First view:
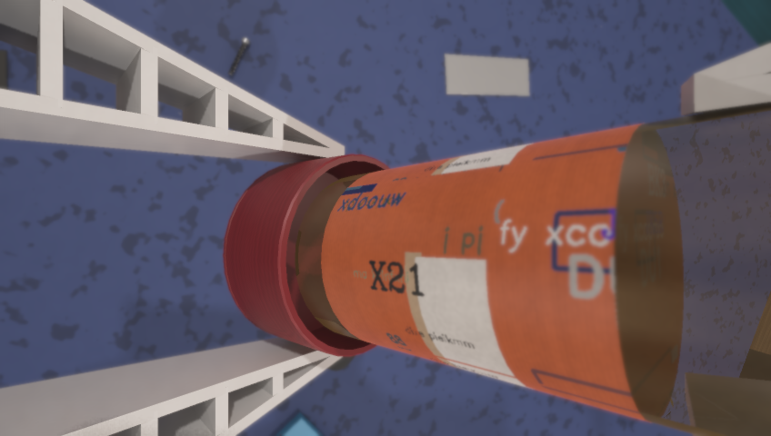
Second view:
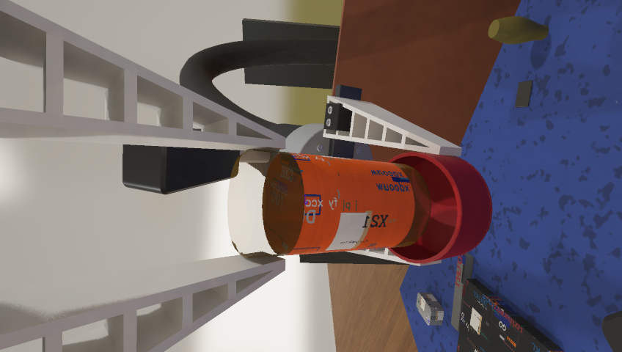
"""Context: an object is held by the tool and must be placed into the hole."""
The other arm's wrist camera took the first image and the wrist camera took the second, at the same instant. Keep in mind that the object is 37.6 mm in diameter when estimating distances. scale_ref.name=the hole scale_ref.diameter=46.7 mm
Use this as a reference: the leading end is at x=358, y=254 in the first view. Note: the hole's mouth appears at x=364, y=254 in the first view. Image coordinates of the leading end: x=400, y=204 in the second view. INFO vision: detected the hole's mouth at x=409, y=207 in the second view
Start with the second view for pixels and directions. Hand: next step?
Tilt the object's rear end 4° down in the image and 4° toward the camera, pivoting on its leading end. Shift the object 3.4 mm toward the camera. Then guide it straight in.
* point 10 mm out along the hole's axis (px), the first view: x=395, y=256
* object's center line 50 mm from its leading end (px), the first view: x=576, y=264
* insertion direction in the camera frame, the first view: [-0.76, 0.00, 0.65]
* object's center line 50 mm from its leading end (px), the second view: x=304, y=203
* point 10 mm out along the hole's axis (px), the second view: x=393, y=208
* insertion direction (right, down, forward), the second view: [0.83, 0.00, 0.55]
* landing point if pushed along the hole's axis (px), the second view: x=402, y=204
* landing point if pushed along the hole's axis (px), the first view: x=353, y=254
